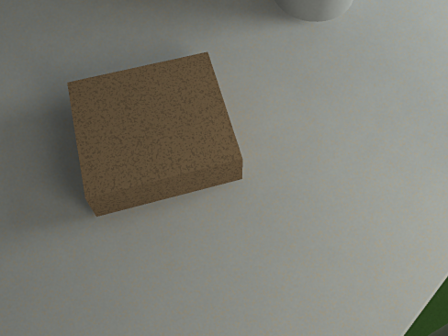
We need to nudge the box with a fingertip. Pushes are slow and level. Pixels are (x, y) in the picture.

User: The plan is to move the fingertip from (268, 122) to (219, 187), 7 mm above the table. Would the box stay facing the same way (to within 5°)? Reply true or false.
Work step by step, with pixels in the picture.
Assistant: In the picture, it goes mostly down.
The center of mass is at (154, 130). Projected to the push's height, it's at (156, 137).
The push's line passes right of the center of mass.
Pushing down, right of the center of mass, turns it clockwise.
Answer: false
